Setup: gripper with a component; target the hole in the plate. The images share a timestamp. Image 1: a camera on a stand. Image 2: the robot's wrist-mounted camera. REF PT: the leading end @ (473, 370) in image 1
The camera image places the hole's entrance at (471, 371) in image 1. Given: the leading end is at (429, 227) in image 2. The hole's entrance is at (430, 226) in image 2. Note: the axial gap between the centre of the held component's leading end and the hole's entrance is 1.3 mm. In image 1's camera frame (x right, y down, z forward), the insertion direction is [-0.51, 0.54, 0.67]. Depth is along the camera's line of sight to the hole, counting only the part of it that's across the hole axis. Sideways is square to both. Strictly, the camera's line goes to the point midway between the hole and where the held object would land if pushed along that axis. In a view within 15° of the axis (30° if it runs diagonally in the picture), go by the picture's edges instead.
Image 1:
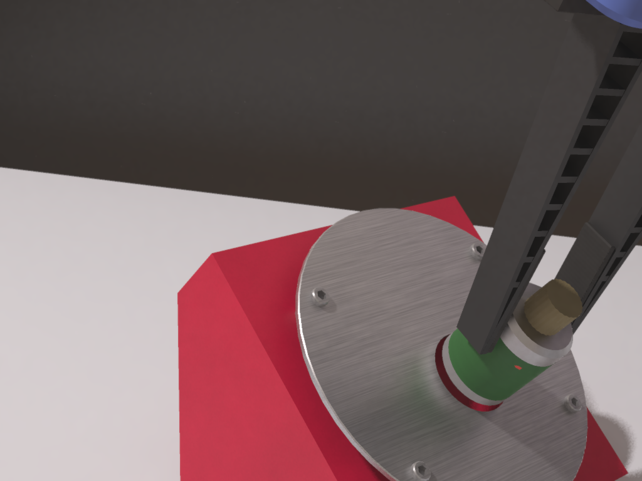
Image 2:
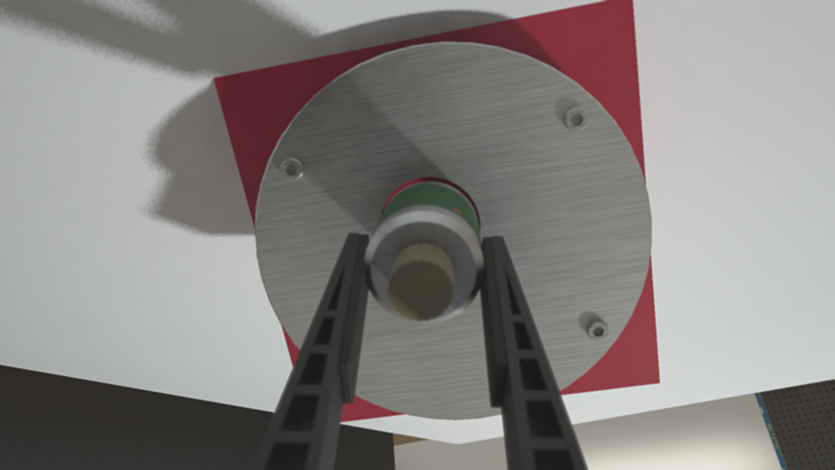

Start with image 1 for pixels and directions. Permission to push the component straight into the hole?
Yes. It's lined up and straight, so guide it straight in.
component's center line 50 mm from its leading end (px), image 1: (564, 298)
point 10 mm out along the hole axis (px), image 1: (488, 358)
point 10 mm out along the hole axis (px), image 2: (428, 235)
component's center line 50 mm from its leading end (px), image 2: (420, 290)
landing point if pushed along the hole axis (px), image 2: (429, 226)
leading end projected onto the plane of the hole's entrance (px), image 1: (471, 371)
